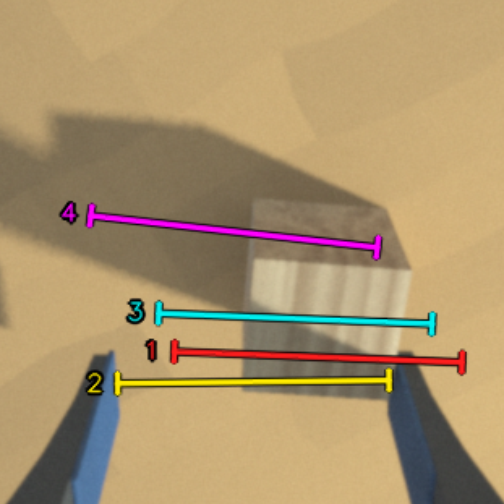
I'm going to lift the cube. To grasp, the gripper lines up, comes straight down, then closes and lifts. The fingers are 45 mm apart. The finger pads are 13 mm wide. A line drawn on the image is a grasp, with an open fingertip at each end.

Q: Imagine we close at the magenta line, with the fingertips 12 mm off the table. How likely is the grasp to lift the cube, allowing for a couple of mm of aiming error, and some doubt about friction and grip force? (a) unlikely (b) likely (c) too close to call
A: a
